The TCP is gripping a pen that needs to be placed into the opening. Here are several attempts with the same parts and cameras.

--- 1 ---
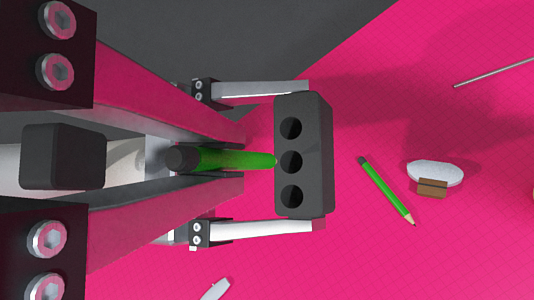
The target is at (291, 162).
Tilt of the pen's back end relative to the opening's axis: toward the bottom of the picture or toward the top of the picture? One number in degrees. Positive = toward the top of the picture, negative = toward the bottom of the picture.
-4
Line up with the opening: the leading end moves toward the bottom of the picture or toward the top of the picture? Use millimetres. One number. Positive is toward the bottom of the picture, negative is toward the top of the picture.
-1.3
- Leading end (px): (277, 161)
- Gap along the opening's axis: 8.8 mm

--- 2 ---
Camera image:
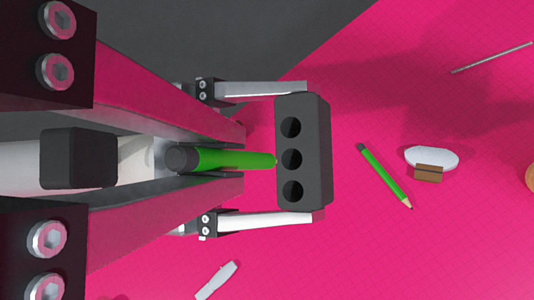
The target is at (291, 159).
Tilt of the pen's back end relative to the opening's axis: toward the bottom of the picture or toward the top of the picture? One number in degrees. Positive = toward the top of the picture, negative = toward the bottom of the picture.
0
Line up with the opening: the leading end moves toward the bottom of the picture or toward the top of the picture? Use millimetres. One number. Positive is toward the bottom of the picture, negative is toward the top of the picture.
-1.5
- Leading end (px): (277, 161)
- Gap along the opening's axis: 22.4 mm

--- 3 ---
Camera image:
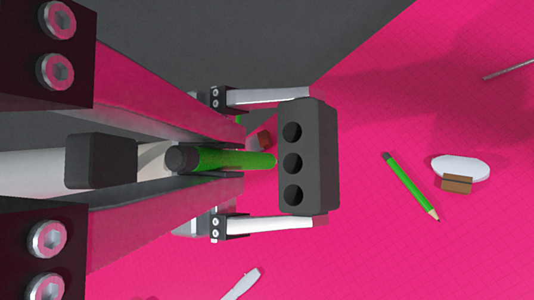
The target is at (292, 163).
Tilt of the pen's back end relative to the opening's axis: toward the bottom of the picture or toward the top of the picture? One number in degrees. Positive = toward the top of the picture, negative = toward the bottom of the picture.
-1
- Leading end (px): (277, 161)
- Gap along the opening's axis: 25.8 mm

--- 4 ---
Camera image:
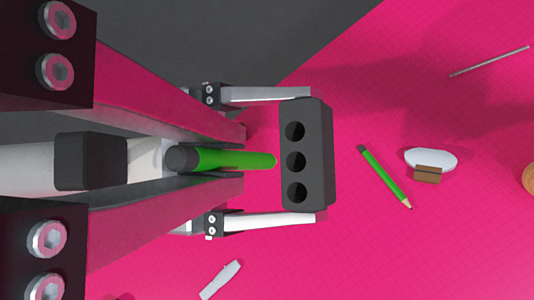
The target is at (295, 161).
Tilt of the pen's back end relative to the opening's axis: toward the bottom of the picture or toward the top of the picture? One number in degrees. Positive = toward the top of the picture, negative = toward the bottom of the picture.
0
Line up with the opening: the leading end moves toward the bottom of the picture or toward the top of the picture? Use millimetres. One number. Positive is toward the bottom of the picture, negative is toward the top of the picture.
0.0
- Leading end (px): (277, 161)
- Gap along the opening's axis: 32.1 mm

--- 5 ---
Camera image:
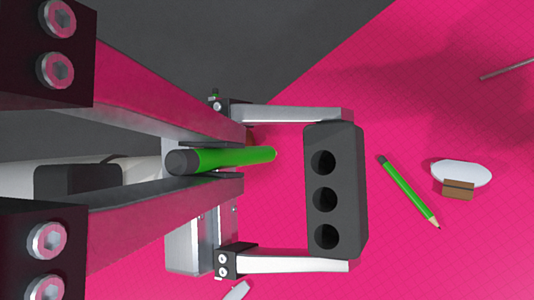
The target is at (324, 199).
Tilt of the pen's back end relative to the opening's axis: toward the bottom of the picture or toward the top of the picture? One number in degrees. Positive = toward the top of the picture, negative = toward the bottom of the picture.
-2
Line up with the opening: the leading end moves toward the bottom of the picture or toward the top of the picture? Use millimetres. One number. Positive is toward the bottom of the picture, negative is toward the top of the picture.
27.9
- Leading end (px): (277, 152)
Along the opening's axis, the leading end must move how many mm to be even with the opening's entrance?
Hard to tell when looking along the axis: roughly 0 to 8 mm. A look from the side would settle it.

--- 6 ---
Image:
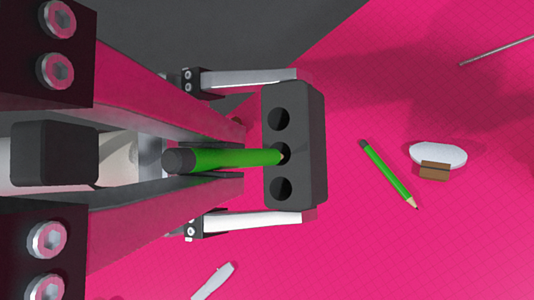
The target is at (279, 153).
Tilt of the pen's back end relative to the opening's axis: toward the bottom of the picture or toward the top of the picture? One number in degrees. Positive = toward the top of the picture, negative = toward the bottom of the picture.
-2
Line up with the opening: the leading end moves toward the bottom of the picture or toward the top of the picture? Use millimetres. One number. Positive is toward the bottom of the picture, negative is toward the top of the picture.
-1.2
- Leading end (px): (283, 156)
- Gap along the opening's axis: 2.9 mm

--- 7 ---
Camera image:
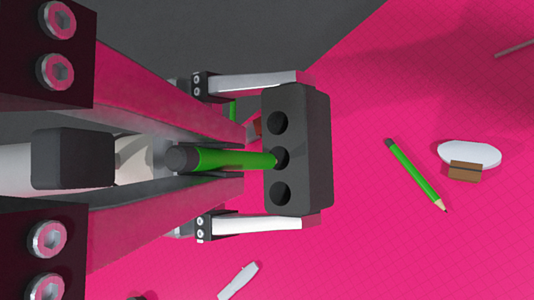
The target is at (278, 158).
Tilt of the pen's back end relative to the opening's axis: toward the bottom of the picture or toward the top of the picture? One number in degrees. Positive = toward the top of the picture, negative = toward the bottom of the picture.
1
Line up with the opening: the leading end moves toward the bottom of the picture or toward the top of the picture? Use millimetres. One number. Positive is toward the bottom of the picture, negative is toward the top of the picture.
-1.7
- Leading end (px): (277, 161)
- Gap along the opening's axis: 0.5 mm

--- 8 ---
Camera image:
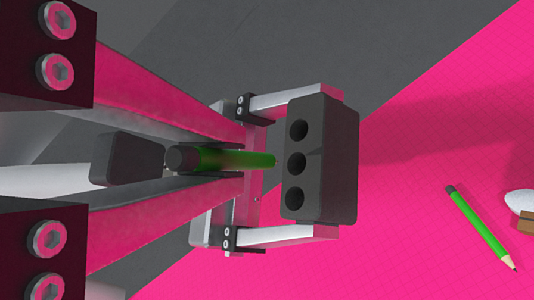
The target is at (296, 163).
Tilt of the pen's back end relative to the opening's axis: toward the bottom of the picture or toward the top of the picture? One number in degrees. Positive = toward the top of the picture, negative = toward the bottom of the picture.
-5
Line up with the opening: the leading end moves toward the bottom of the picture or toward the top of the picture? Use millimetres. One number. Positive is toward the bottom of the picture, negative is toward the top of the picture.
-1.8
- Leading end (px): (277, 161)
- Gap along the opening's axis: 9.5 mm
